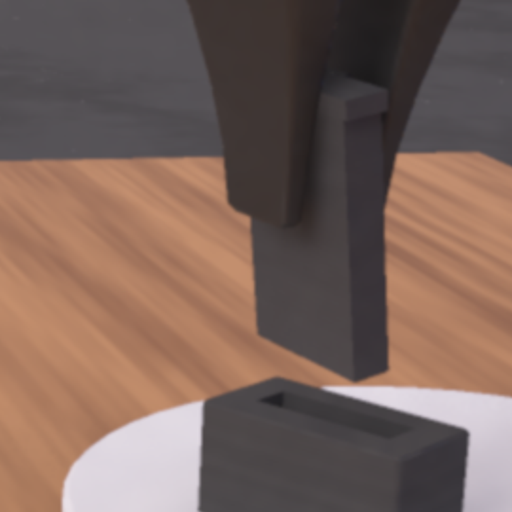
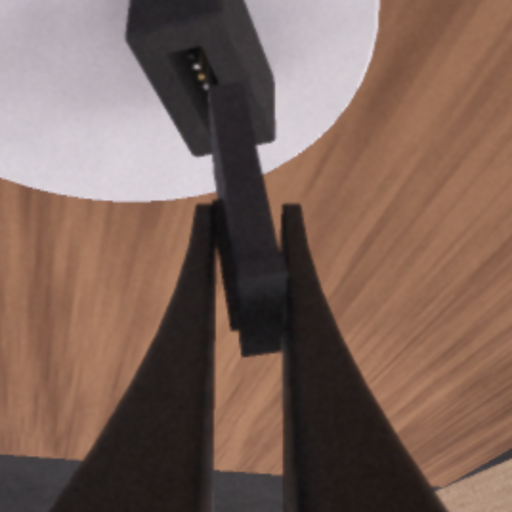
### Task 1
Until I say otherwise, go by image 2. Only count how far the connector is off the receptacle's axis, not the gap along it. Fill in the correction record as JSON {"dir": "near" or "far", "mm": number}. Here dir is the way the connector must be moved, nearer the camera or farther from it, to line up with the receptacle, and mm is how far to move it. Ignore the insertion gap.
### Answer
{"dir": "far", "mm": 1}
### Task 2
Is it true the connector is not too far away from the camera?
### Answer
Yes
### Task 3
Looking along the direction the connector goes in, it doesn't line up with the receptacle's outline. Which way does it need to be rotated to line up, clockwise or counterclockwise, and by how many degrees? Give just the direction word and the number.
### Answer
counterclockwise 17
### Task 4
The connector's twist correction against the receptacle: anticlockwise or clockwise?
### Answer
The twist correction is anticlockwise.
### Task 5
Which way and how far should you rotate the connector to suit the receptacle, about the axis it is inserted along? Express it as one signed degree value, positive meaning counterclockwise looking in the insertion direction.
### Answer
+17°
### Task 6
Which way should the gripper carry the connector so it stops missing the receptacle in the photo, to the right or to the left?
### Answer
It should carry it to the left.
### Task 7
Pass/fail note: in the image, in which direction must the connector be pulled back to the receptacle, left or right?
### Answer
Left
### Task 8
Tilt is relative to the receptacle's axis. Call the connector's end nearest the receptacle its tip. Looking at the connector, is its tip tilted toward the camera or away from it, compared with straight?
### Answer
away
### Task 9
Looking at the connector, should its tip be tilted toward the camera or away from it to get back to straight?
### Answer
toward
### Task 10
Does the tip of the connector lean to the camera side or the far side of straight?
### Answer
It leans to the far side, by 2°.
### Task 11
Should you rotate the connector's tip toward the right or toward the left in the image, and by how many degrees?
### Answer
Toward the right, 9°
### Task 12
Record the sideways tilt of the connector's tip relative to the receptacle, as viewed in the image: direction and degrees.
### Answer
Left, 9°
